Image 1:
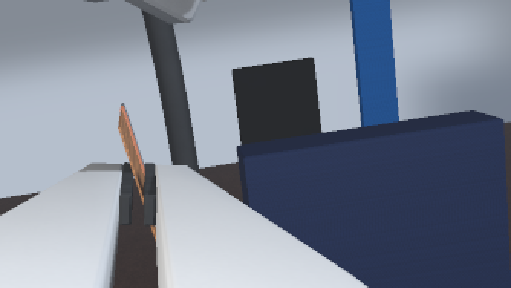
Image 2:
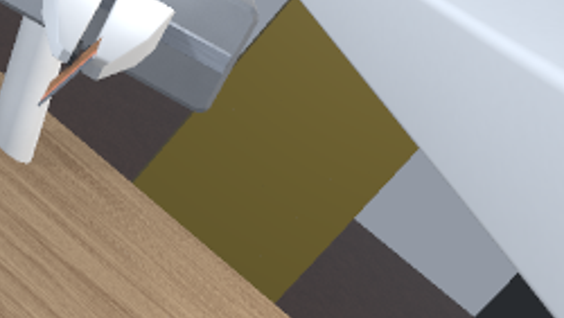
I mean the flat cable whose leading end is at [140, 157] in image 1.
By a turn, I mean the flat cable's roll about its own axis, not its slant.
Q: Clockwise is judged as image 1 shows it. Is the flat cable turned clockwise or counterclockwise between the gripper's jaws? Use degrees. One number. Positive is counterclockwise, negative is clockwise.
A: 19
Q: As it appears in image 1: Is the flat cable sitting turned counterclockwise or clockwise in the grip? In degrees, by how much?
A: 19 deg counterclockwise
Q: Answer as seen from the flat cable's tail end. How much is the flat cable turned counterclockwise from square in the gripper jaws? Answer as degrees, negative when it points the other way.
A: 19
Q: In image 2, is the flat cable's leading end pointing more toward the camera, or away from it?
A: Toward
